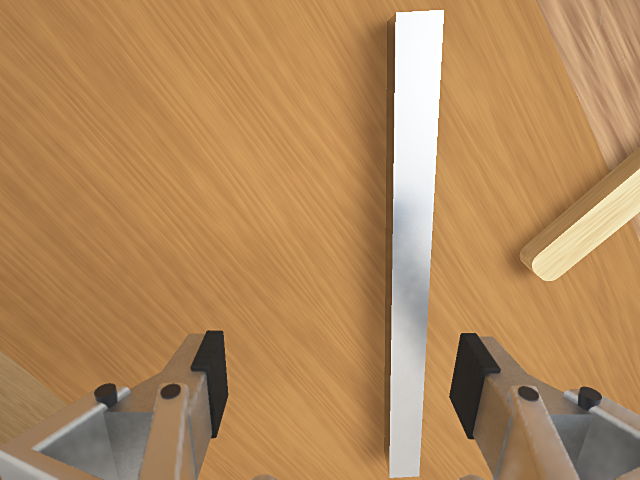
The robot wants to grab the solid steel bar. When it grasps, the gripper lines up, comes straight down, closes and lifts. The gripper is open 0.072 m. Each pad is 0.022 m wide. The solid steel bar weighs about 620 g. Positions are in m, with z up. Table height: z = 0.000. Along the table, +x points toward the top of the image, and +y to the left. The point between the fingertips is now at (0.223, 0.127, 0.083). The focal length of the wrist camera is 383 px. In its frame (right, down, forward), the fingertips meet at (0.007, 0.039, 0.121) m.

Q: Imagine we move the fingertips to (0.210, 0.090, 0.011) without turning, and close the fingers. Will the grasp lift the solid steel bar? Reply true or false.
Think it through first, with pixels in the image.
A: Open fingertips: (333, 290) and (476, 292)
Their height above the table: 0.011 m
Way in: clear.
The fingers overlap it by 0.006 m from their tips.
Width at the pads: 0.019 m
Once gripped, the pads press on it head-on.
Weight: about 620 g
Center of mass: (406, 289), 0.001 m horizontally from the middle of where it's gripped
The pads can hold that.
Answer: true

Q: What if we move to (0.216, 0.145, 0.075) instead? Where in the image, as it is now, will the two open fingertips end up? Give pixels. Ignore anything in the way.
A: (179, 366) and (391, 368)

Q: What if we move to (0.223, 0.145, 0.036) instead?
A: (207, 292) and (375, 294)
